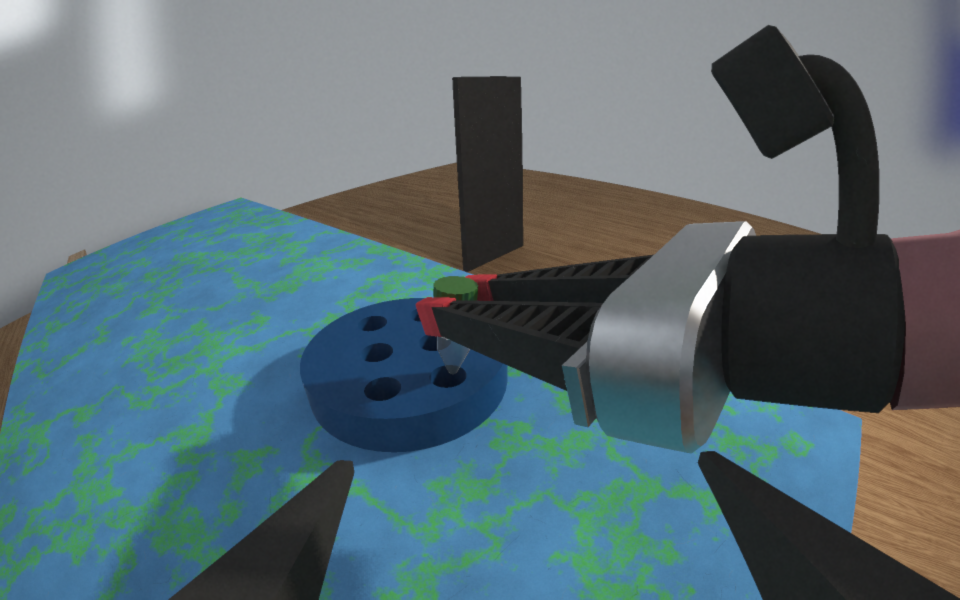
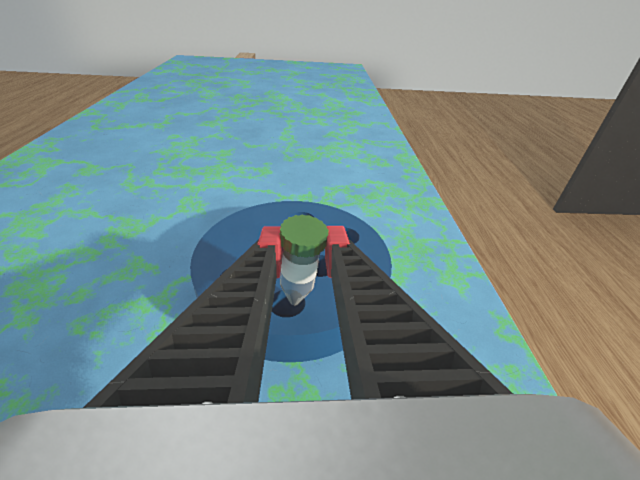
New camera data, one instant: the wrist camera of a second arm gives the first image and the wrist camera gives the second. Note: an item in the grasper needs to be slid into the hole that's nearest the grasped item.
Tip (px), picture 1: (452, 372)
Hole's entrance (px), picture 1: (448, 376)
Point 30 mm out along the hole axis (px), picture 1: (443, 334)
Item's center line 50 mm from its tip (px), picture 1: (455, 297)
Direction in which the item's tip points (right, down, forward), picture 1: [-0.06, 0.89, 0.45]
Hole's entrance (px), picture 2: (287, 302)
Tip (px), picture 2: (294, 302)
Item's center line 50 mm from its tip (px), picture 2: (303, 241)
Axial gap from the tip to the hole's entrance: 0 mm
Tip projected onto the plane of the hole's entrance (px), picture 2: (294, 302)
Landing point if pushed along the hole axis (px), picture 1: (452, 372)

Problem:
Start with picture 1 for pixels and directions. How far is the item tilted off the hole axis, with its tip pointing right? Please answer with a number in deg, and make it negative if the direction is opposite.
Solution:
-5.9

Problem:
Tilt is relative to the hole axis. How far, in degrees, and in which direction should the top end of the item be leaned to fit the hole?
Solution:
5.9° to the left

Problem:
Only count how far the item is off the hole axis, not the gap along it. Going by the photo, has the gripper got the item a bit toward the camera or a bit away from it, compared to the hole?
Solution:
A bit away from the camera, 3 mm.

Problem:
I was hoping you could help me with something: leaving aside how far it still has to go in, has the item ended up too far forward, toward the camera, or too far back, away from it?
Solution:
back

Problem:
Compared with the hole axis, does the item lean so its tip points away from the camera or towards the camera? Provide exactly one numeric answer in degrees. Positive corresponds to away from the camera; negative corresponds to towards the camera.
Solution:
-1.2

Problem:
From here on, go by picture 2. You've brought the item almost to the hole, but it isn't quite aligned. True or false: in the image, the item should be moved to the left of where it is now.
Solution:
True

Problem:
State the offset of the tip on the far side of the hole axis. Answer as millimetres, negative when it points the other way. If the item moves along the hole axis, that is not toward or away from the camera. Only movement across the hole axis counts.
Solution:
0
